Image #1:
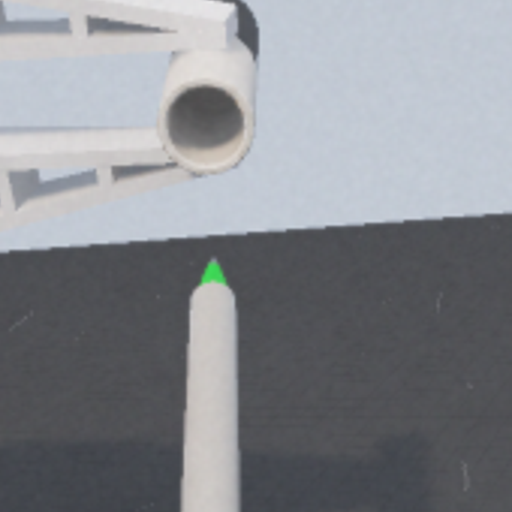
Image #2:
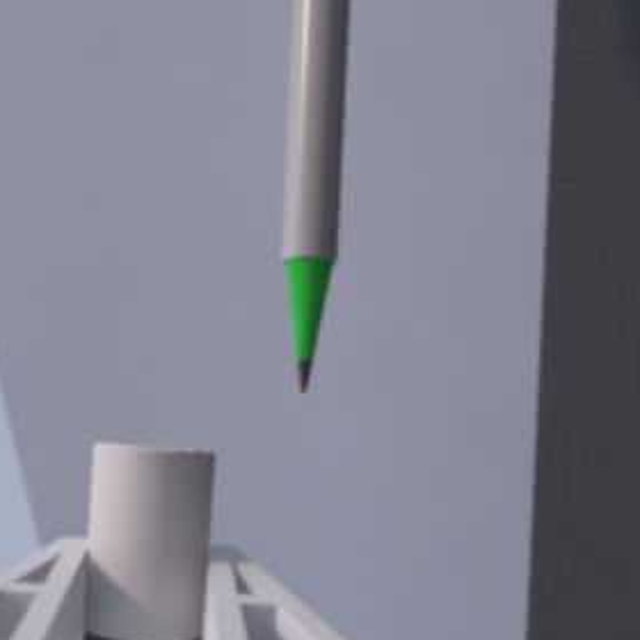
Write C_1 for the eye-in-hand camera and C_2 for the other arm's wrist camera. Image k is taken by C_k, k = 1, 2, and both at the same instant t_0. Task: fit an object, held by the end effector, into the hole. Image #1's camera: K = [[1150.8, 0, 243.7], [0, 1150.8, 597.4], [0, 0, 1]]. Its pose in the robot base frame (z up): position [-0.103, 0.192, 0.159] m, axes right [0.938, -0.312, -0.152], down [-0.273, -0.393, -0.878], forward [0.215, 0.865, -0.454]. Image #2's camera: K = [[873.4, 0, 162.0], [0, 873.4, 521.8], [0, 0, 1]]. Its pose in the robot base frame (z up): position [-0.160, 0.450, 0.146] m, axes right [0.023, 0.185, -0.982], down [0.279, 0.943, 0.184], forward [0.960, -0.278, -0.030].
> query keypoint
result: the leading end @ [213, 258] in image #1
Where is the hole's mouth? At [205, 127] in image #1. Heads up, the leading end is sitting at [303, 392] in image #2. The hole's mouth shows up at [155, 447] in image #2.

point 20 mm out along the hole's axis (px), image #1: [200, 172]
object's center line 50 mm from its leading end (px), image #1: [212, 397]
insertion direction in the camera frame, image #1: [0.02, -0.67, 0.74]
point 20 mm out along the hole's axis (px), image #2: [165, 306]
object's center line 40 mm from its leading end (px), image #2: [317, 105]
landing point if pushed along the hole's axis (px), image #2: [298, 457]
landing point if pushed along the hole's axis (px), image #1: [215, 236]

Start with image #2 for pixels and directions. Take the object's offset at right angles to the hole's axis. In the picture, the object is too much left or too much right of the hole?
Too much right

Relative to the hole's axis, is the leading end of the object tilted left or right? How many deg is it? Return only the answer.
right, 1.9 degrees

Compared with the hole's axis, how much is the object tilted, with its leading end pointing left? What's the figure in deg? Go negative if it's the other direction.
-1.9

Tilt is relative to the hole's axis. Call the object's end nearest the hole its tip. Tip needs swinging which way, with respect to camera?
Away from the camera.

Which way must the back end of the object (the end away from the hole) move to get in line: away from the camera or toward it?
Toward it
